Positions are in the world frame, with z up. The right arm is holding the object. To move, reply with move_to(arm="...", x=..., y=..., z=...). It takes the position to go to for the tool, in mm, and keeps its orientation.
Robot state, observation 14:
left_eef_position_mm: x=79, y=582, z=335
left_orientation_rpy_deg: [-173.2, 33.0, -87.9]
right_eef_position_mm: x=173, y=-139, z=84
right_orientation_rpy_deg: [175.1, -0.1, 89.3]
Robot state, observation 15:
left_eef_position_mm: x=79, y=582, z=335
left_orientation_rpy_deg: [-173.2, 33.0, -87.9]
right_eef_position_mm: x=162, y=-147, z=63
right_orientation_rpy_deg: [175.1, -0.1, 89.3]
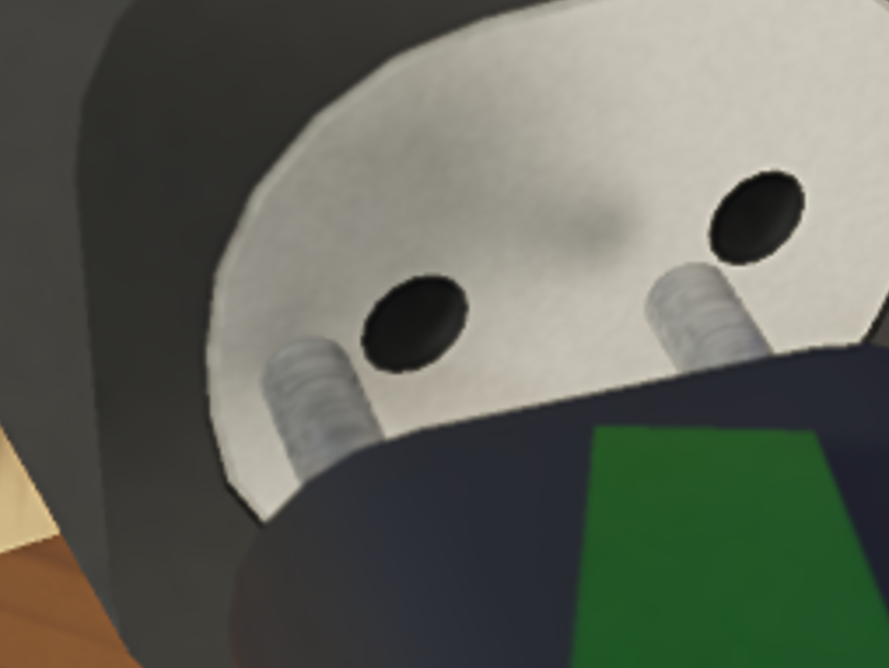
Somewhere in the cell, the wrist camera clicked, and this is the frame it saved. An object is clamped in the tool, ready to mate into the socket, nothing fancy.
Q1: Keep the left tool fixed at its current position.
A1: move_to(arm="left", x=79, y=582, z=335)

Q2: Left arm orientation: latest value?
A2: [-173.2, 33.0, -87.9]
